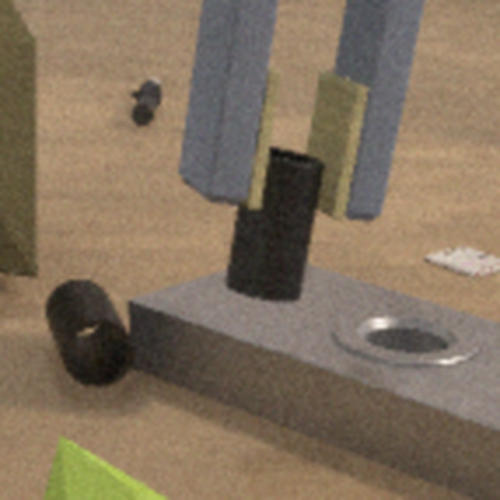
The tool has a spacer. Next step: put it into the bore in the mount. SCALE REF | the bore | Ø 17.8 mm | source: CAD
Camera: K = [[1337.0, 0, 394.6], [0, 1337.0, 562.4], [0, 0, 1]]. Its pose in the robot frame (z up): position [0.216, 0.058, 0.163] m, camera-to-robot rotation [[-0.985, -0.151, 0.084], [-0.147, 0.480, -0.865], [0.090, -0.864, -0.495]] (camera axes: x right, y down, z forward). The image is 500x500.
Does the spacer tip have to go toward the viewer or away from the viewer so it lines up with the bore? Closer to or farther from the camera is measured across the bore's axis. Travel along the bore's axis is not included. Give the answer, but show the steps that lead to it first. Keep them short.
Bottom at (263, 290), bore at (406, 334)
Gap along the axis ≈ 10.5 mm
Pushed straight in, it lands at (260, 340)
Its miss has a component of 17.8 px toward the viewer
Scale that way ≈ 1.7 px/mm
Offset = 17.8 / 1.7 = 10.5 mm
Final answer: Away

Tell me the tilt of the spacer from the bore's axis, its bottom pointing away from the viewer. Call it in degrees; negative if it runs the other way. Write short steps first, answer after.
If it were straight, the spacer would be seen about 71° from end-on
It's seen about 76° from end-on
Its upper end leans 76 - 71 = 5° away from the viewer, so its bottom points toward the viewer
Final answer: -5

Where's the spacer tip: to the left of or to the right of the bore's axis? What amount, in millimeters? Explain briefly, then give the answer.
Bottom at (263, 290), bore at (406, 334)
Gap along the axis ≈ 10.5 mm
Pushed straight in, it lands at (260, 340)
Its miss has a component of 145.1 px to the left
Scale that way ≈ 4.82 px/mm
Offset = 145.1 / 4.82 = 30.1 mm
Final answer: Left, 30.1 mm

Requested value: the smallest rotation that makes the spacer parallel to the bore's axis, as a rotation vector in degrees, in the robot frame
[-6, 6, 0]

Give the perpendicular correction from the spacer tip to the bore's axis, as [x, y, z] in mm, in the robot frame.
[-28.0, -15.2, 0.0]

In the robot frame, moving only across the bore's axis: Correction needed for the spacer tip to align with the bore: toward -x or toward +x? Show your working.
Move to the right ≈ 30.1 mm, along [-0.99, -0.16, 0.00]
Move away from the viewer ≈ 10.5 mm, along [0.16, -0.99, 0.00]
x: 30.1 × -0.99 + 10.5 × 0.16 = -28.1 mm
Final answer: -x

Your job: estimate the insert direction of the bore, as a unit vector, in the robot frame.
[0.00, 0.00, -1.00]

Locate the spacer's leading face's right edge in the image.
(300, 298)

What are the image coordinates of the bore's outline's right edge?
(448, 337)

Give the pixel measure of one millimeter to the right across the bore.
4.7

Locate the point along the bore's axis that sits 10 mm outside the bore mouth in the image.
(411, 288)

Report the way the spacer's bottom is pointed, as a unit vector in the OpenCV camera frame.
[-0.21, 0.89, 0.41]

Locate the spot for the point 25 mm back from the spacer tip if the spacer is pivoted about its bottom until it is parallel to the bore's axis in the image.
(268, 164)
